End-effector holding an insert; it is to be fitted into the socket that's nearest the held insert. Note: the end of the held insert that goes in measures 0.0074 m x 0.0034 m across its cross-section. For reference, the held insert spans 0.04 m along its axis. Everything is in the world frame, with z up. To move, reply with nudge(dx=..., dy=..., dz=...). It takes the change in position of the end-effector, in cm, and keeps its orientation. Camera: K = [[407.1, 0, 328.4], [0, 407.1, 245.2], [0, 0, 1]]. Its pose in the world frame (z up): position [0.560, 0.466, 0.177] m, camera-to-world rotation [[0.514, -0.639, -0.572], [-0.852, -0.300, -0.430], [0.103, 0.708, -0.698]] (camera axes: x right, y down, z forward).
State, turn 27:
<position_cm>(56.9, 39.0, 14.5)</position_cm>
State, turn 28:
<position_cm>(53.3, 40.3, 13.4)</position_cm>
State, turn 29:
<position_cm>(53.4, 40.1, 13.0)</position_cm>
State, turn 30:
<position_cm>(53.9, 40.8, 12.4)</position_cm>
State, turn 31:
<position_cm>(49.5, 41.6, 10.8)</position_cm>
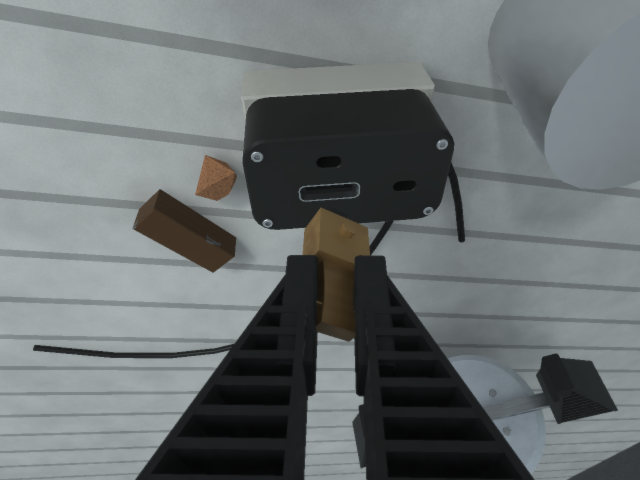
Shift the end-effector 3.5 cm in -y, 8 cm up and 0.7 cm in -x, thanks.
nudge(dx=-0.7, dy=-3.5, dz=8.0)
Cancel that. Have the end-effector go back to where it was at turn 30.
nudge(dx=4.4, dy=-0.8, dz=1.6)
